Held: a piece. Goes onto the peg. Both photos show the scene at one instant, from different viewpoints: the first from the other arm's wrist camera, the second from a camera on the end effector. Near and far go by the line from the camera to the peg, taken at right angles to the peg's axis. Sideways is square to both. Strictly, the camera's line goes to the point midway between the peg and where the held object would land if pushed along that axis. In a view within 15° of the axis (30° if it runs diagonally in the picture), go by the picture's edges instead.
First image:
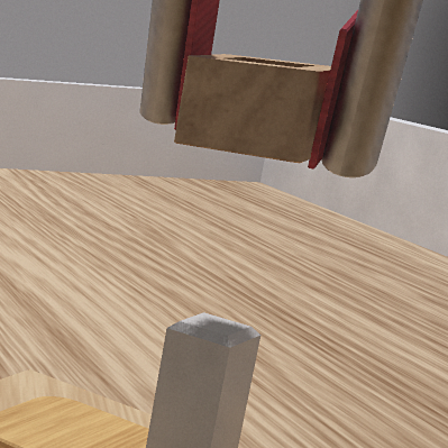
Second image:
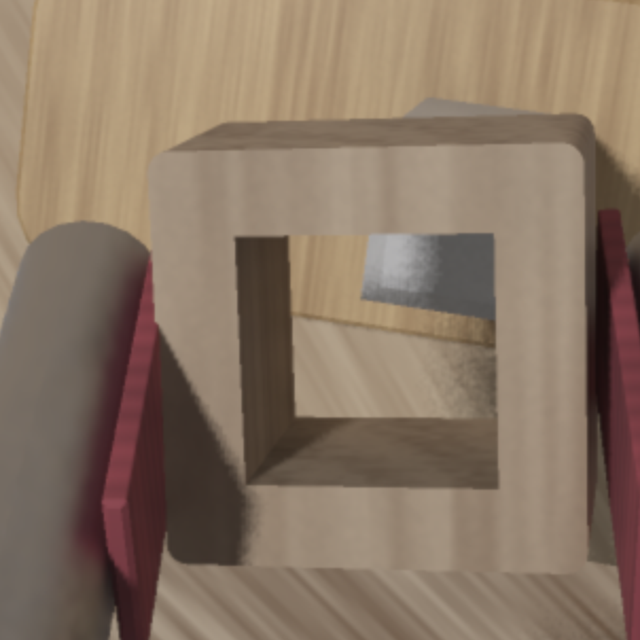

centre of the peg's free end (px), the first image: (215, 323)
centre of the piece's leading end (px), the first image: (252, 147)
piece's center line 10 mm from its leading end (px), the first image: (260, 104)
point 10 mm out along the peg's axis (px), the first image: (222, 284)
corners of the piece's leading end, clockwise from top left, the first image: (172, 142), (211, 133), (330, 152), (300, 163)
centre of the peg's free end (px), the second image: (454, 232)
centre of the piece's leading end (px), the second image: (403, 307)
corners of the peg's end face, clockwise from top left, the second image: (397, 157), (530, 176), (510, 306), (380, 286)
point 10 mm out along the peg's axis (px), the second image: (443, 248)
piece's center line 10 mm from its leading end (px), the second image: (385, 333)
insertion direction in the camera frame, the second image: [0.22, -0.20, 0.95]
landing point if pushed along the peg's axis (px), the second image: (460, 222)
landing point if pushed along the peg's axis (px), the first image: (218, 323)
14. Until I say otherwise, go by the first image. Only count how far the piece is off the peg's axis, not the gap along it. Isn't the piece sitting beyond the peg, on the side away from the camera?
Yes
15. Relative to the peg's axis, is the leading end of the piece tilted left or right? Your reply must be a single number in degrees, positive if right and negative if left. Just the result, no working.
0
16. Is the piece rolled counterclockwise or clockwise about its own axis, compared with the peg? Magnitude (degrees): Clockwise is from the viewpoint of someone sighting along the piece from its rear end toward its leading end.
9 degrees counterclockwise
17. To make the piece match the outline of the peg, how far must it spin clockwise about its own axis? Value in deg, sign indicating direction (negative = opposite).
9
